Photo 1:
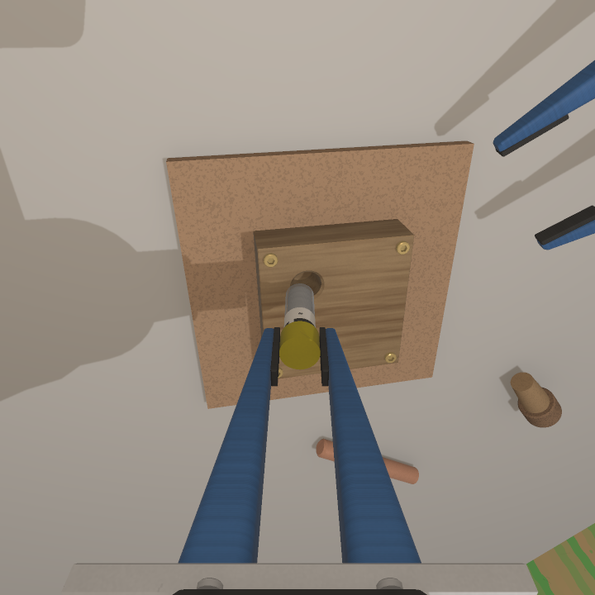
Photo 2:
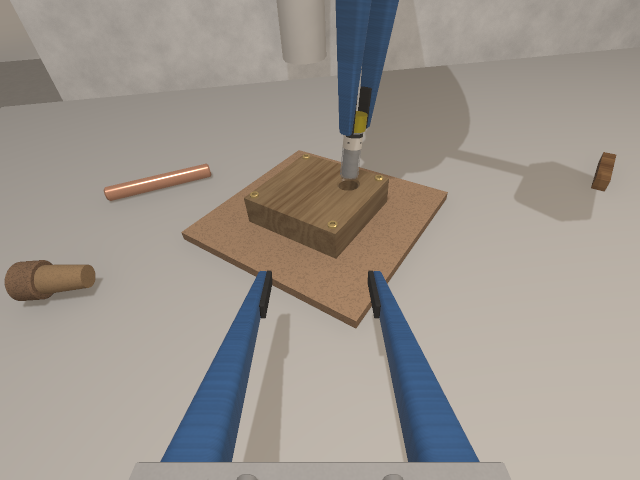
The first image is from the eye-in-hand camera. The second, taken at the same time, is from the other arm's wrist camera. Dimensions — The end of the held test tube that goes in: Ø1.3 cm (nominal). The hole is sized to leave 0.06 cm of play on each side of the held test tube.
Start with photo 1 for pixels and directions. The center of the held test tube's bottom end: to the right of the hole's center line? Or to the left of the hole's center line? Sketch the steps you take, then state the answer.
Tip at (299, 294), hole at (307, 286)
Gap along the axis ≈ 3.5 mm
Pushed straight in, it lands at (298, 290)
Its miss has a component of 9.9 px to the left
Scale that way ≈ 2.11 px/mm
Offset = 9.9 / 2.11 = 4.7 mm
Final answer: Left

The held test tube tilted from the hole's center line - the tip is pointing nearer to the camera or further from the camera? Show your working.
Tip at (299, 294)
30 mm back along its center line: (299, 331)
If it were straight, that would be at (312, 331)
The difference has a component of 3.5 px nearer to the camera
At about 1.96 px/mm, that's 3.5 / 1.96 = 1.8 mm
Its back end leans asin(1.8 / 30) = 3° that way, so its tip points further from the camera
Final answer: Further

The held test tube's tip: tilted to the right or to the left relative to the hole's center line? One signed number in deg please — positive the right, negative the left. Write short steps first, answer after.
Tip at (299, 294)
30 mm back along its center line: (299, 331)
If it were straight, that would be at (312, 331)
The difference has a component of 12.3 px to the left
At about 2.45 px/mm, that's 12.3 / 2.45 = 5.0 mm
Its back end leans asin(5.0 / 30) = 10° that way, so its tip points to the right
Final answer: 10
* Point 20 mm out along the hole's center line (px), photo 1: (316, 308)
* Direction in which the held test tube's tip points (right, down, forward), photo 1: [0.00, -0.50, 0.87]
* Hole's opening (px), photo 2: (348, 184)
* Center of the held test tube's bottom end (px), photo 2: (349, 176)
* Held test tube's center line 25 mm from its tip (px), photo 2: (352, 142)
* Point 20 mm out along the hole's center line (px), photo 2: (348, 159)
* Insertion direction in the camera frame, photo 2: [0.05, 0.75, 0.66]
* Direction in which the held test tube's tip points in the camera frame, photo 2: [-0.05, 0.83, 0.55]
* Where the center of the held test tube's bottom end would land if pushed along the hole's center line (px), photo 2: (349, 180)
